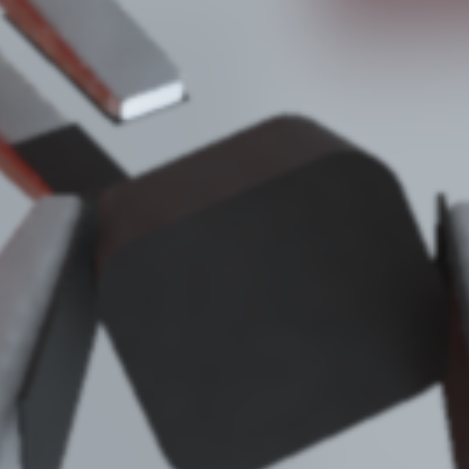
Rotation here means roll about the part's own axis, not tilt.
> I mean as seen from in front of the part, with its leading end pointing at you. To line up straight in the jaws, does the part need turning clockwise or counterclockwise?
Counterclockwise
